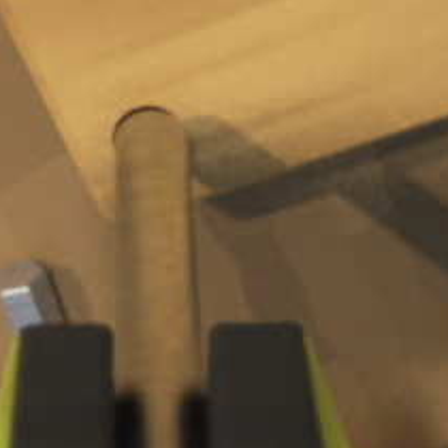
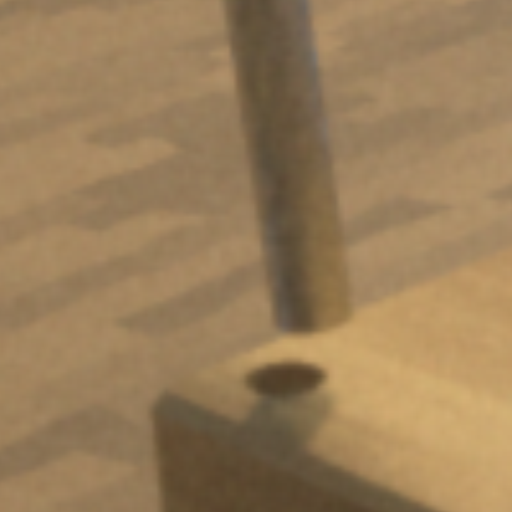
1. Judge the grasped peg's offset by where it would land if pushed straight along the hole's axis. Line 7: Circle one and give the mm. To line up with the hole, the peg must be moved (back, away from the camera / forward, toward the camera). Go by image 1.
Back, away from the camera, 3 mm

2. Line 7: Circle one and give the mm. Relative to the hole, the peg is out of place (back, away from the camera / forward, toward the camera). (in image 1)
Forward, toward the camera, 3 mm

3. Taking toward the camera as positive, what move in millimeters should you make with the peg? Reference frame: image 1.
-3 mm

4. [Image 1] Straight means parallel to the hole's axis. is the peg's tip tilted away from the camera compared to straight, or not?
no

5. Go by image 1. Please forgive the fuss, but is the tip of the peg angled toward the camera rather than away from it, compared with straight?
Yes
